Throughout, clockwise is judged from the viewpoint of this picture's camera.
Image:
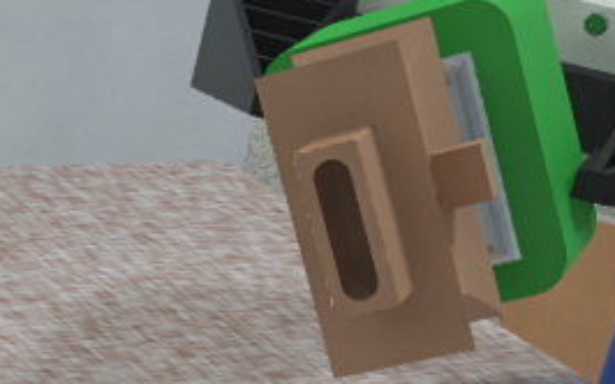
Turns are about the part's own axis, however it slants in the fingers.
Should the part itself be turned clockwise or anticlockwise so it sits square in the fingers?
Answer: Clockwise
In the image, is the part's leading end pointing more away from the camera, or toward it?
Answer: Toward
